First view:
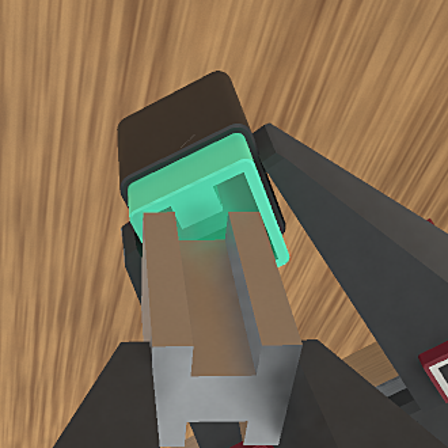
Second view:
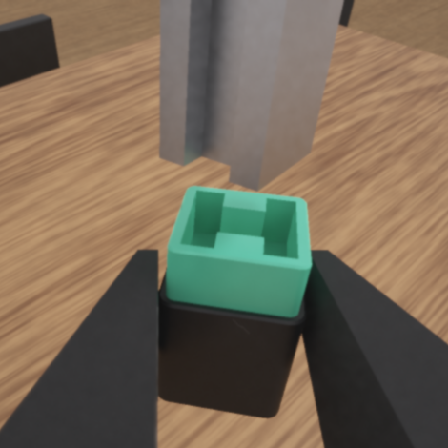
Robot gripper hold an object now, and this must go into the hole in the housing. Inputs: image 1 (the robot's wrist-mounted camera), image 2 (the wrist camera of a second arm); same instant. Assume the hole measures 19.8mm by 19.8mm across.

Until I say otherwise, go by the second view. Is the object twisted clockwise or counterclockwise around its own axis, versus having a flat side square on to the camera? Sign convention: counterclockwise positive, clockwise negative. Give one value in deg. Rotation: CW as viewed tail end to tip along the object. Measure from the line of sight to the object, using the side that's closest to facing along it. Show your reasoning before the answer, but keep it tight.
Across its tip, its midline runs from [191, 141] to [286, 170]
Square to the camera, that would run from [182, 151] to [291, 160]
So it's rolled about 29° clockwise
Answer: -29
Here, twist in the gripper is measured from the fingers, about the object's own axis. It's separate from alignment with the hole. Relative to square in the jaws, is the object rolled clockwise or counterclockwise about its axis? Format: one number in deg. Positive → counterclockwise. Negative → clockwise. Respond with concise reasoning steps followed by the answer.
Across its tip, its midline runs from [191, 141] to [286, 170]
Square in the fingers, that would run from [191, 141] to [286, 170]
So it's rolled about 0°
Answer: 0
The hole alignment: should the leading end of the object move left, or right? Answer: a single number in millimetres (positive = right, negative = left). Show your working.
Tip at [236, 155], hole at [242, 221]
Gap along the axis ≈ 10.8 mm
Pushed straight in, it lands at [229, 209]
Its miss has a component of 14.3 px left
Scale that way ≈ 5.4 px/mm
Offset = 14.3 / 5.4 = 2.6 mm
Answer: 2.6
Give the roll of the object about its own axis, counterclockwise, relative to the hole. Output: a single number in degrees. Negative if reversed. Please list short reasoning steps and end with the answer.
Across its tip, its midline runs from [191, 141] to [286, 170]
Matched to the hole, that would run from [182, 150] to [292, 160]
So it's rolled about 27° clockwise
Answer: -27
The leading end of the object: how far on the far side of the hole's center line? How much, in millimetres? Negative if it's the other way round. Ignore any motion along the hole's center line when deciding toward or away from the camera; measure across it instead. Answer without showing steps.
3.8
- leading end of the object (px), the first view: [197, 262]
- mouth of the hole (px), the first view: [212, 239]
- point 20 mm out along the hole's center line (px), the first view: [226, 303]
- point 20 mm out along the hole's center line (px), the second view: [258, 110]
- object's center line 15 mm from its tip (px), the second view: [246, 63]
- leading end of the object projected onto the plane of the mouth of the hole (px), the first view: [191, 230]
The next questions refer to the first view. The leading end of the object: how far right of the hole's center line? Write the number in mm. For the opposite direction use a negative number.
-3.4
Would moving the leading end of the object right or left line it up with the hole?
right
